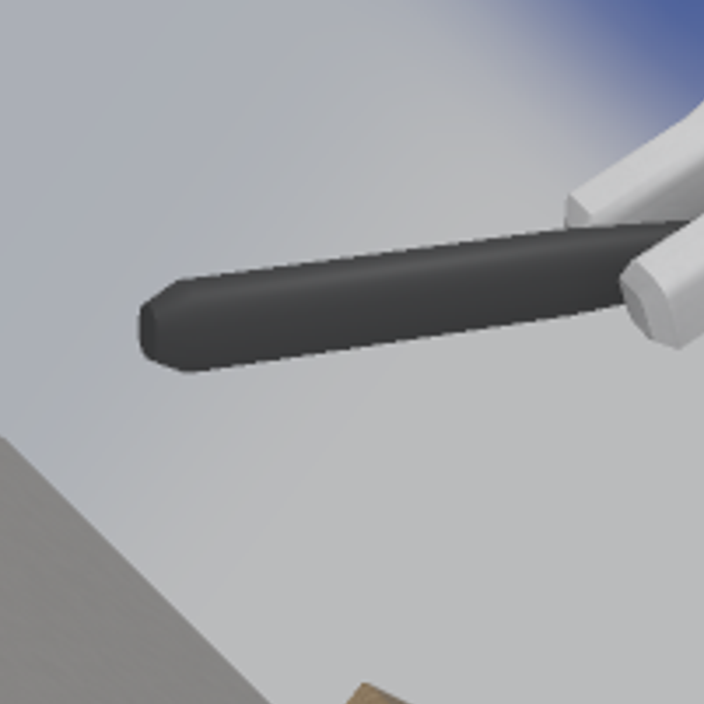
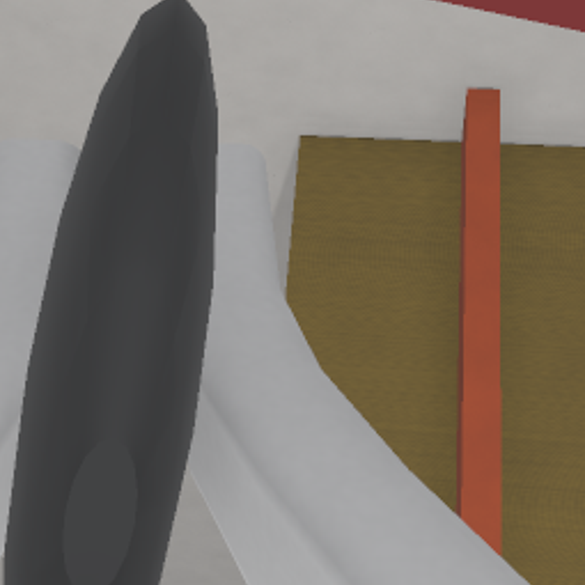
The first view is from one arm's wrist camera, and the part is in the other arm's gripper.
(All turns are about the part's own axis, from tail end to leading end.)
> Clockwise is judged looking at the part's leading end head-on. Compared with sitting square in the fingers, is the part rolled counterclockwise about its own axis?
Yes
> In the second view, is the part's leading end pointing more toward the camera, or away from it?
Away
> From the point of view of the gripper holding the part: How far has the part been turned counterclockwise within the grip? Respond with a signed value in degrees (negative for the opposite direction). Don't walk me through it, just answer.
-9
